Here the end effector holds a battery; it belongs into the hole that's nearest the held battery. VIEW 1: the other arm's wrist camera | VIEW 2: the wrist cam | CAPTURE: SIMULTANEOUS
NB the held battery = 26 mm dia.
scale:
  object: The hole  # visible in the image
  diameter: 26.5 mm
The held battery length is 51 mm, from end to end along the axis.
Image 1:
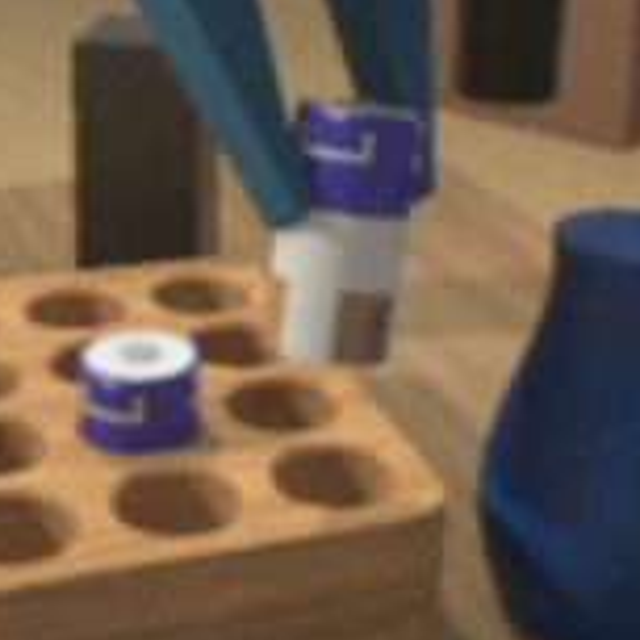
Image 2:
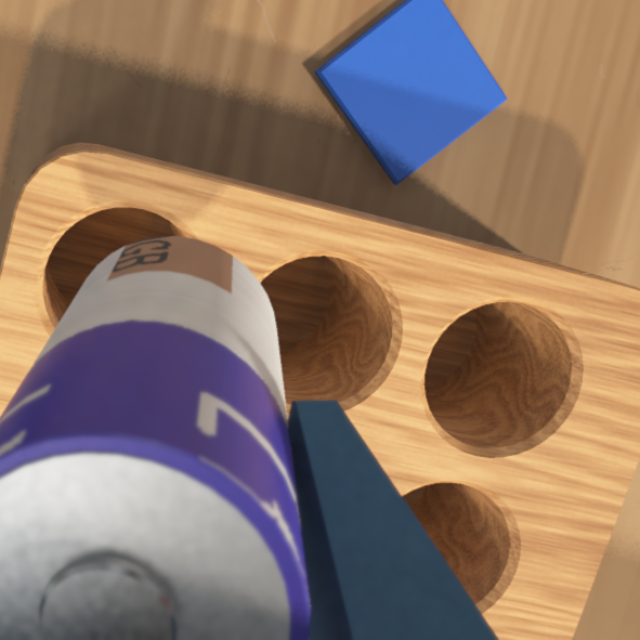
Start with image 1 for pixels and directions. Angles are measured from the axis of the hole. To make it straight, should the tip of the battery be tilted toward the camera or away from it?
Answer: The tip should be tilted 12.2° away from the camera.
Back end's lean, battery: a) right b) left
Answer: a
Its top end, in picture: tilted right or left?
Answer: right
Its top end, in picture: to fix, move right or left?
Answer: left
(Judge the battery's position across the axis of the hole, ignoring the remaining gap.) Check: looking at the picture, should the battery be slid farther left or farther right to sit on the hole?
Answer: Farther right
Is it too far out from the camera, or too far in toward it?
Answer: Too far in toward the camera, 2.6 mm.
